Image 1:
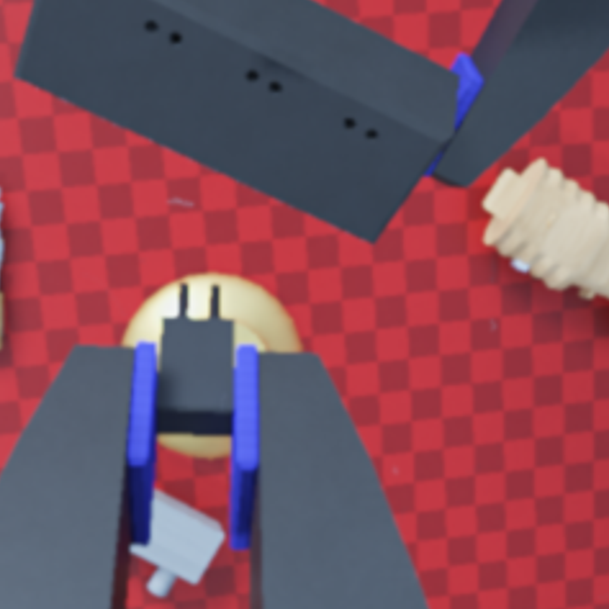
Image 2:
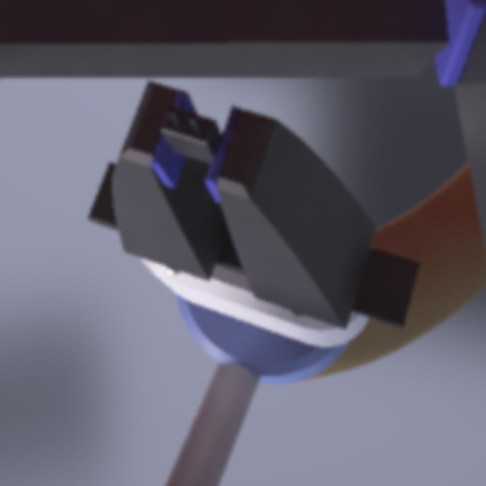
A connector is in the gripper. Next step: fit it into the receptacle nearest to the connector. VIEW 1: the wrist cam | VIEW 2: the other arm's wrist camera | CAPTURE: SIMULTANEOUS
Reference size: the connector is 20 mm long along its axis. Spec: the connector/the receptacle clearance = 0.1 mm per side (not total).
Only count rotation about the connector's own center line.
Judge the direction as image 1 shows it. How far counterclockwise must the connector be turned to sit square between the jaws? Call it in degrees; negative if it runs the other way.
0
